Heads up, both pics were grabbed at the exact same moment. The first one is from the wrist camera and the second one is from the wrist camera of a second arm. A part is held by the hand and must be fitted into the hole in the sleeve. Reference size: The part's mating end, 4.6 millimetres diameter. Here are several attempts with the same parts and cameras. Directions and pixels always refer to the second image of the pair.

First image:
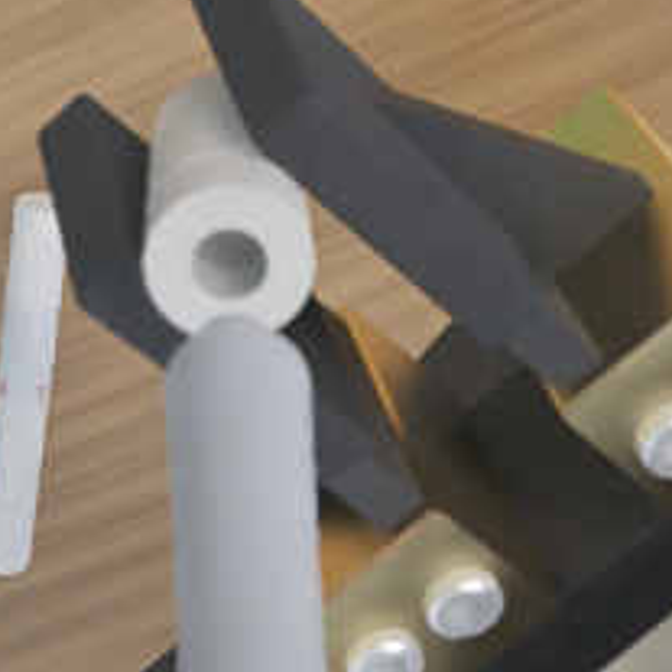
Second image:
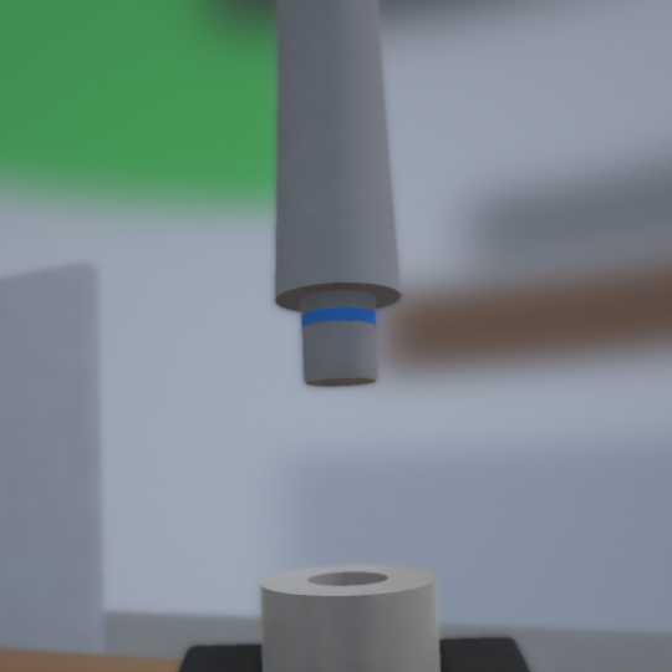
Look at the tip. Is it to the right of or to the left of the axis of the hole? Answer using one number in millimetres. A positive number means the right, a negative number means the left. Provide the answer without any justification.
0.0

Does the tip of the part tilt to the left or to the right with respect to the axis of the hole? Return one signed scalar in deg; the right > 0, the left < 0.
0

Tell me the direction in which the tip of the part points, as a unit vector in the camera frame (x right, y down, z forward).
[0.03, 1.00, -0.03]

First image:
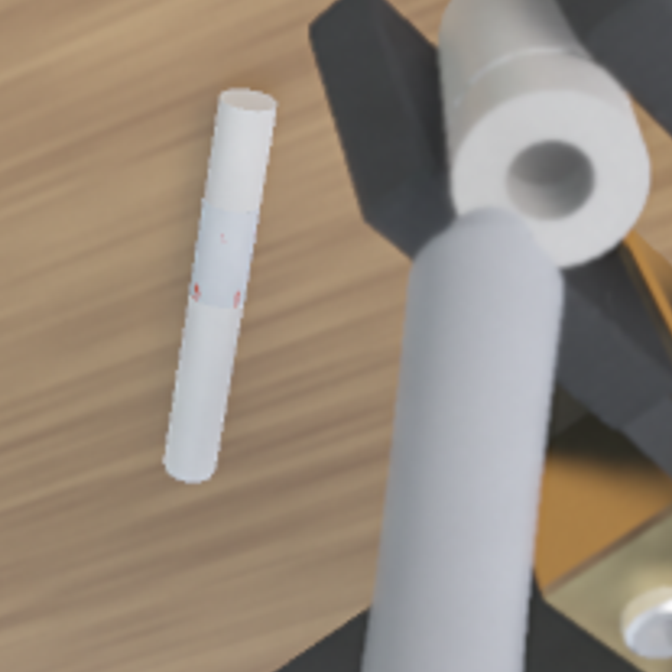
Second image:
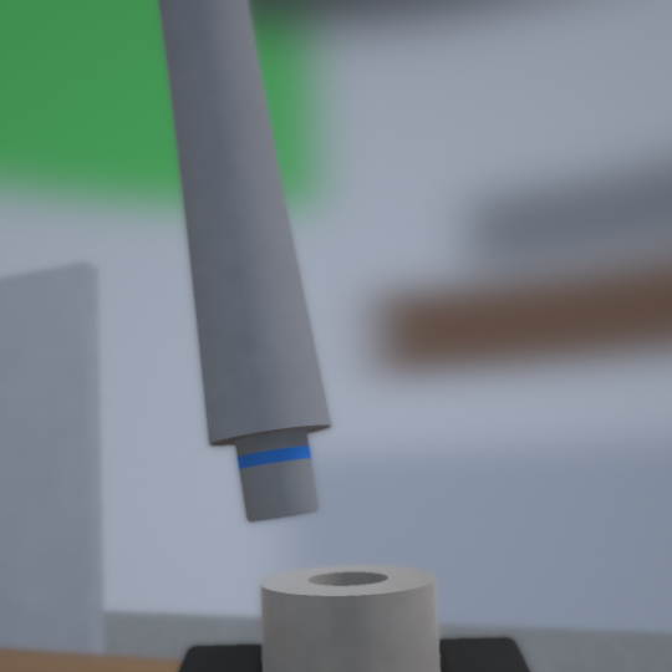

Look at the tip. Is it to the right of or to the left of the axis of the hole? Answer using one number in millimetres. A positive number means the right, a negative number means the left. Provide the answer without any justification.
-3.8

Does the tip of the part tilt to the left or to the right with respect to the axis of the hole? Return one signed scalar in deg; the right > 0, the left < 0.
+7

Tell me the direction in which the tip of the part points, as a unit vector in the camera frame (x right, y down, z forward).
[0.16, 0.99, -0.06]

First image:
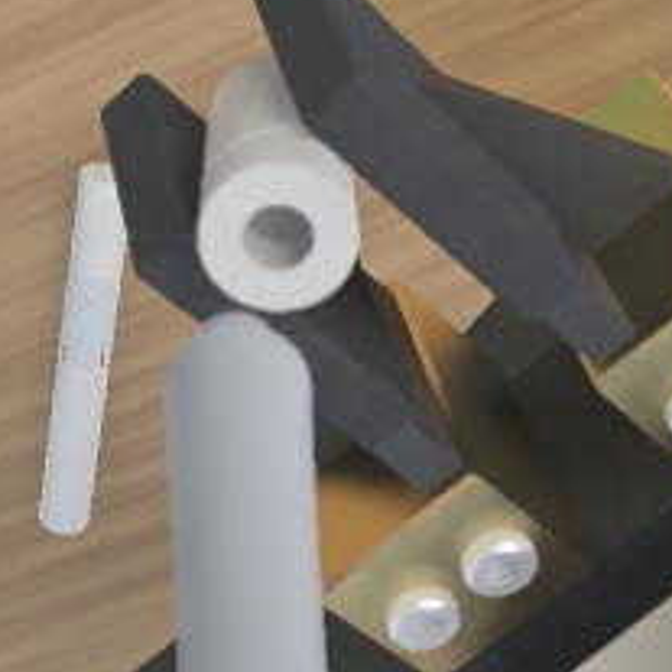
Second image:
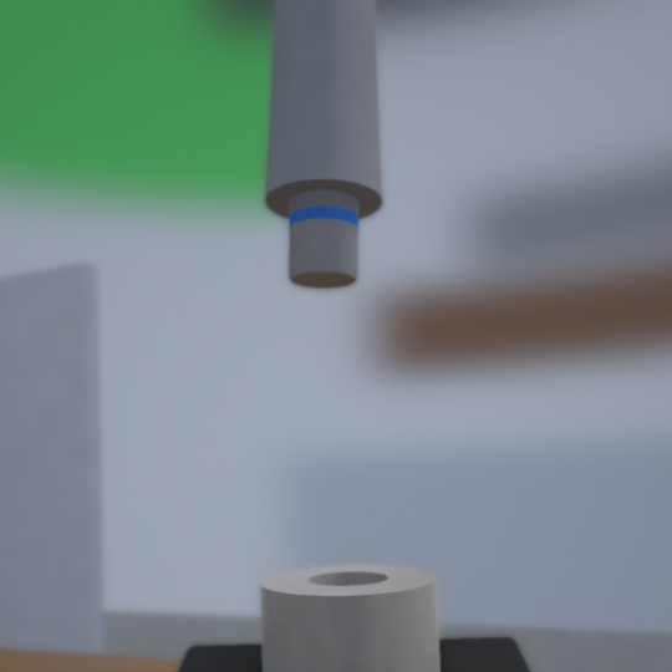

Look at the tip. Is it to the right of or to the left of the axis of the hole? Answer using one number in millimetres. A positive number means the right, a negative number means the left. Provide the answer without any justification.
-0.9

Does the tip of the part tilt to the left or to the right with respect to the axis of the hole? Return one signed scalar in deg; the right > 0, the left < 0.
-2

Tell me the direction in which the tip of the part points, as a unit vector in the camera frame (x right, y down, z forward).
[-0.01, 1.00, -0.01]

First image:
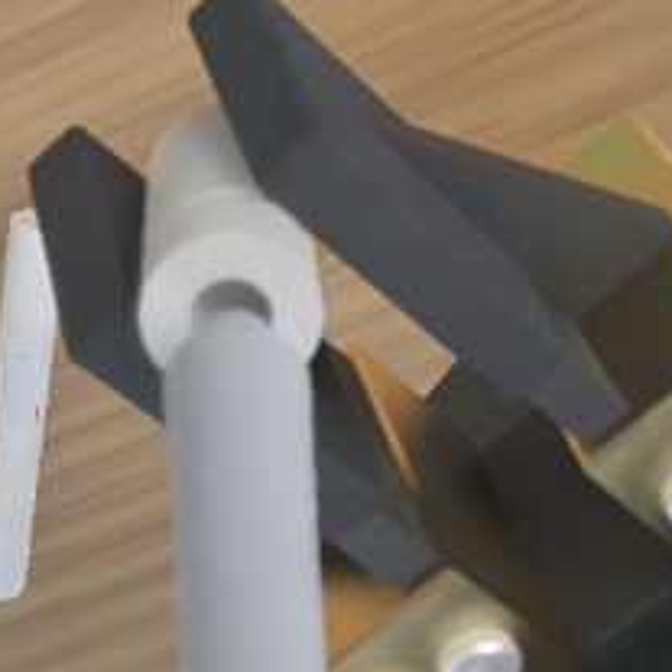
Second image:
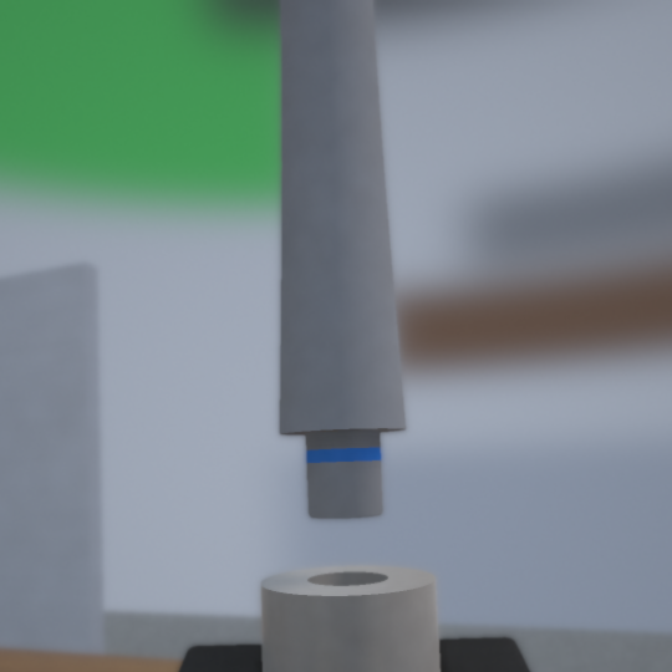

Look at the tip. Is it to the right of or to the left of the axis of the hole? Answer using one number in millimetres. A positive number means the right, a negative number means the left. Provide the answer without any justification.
0.0

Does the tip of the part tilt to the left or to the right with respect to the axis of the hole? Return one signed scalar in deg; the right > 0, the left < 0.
0

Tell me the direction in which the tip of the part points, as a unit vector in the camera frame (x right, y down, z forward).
[0.04, 1.00, -0.03]

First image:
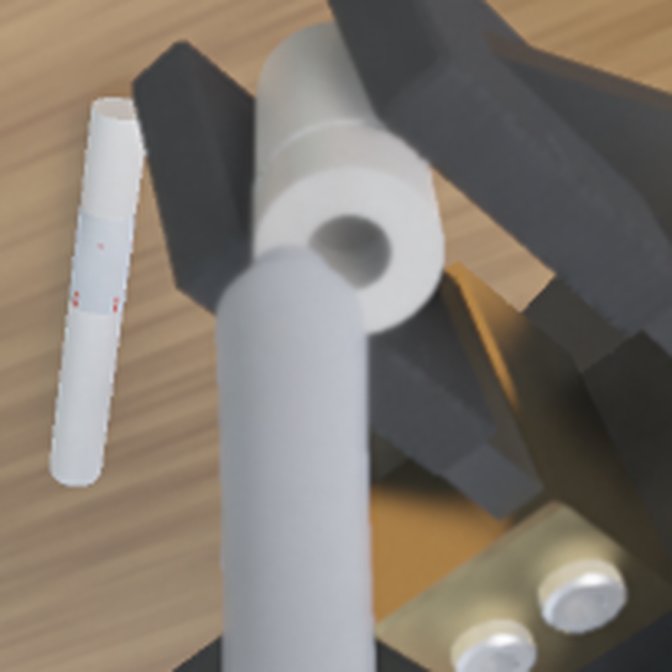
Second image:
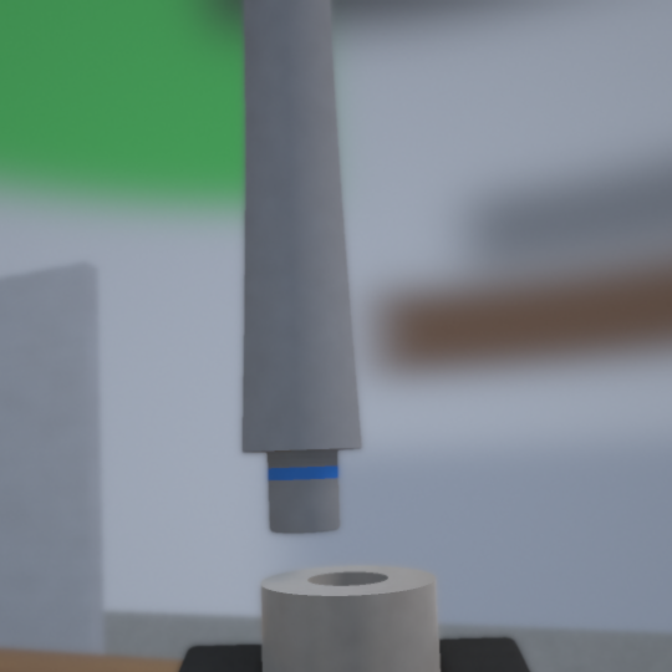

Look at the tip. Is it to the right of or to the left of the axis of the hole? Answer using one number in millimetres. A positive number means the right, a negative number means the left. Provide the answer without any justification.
-2.5

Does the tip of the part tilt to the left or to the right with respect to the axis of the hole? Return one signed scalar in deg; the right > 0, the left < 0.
0

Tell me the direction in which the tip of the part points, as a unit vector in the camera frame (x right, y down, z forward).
[0.03, 1.00, -0.03]

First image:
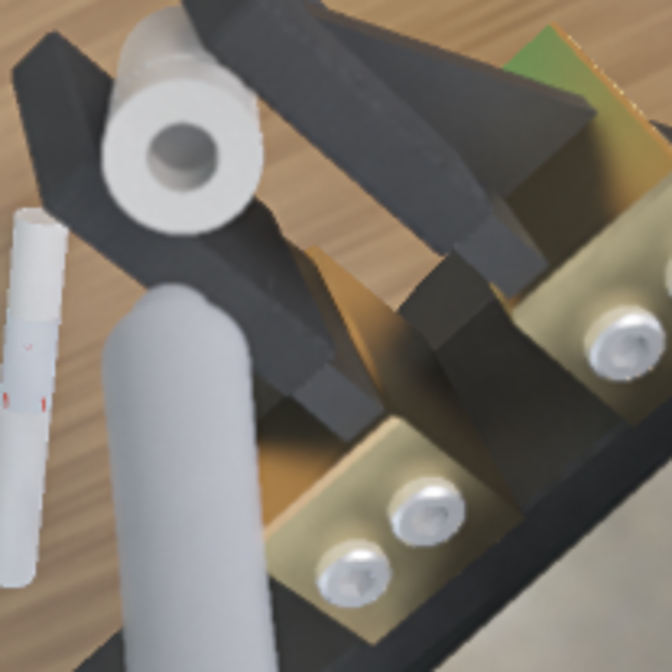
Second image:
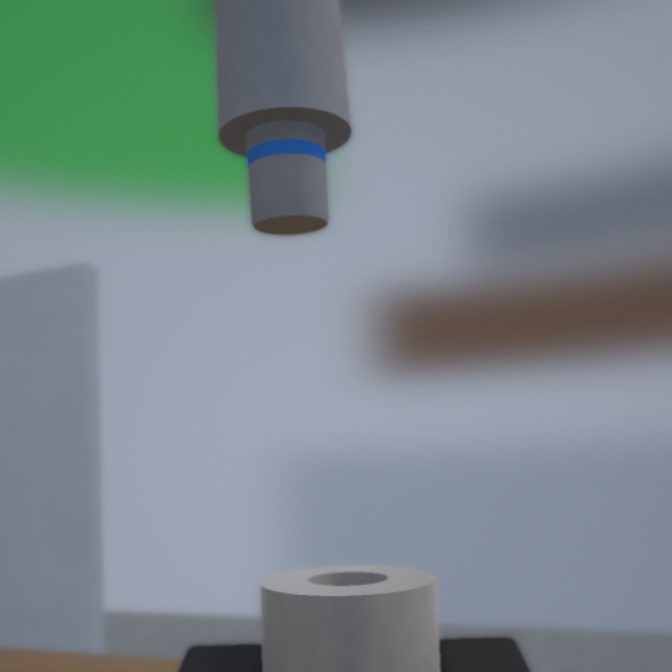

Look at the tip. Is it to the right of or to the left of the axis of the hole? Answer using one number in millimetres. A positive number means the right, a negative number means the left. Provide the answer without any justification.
-2.6

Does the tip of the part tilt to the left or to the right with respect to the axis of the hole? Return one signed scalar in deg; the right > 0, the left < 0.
+1

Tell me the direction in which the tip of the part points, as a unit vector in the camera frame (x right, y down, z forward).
[0.06, 1.00, 0.07]
